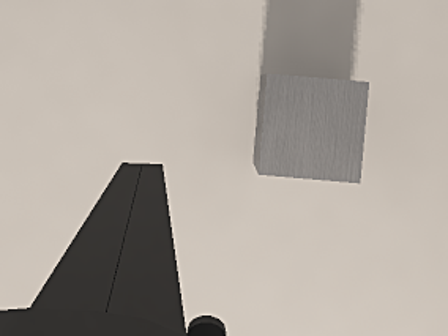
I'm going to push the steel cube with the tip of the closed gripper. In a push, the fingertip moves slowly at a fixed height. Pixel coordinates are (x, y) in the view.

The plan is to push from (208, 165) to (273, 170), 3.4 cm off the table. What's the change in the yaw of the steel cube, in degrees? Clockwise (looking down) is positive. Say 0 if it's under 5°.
-17
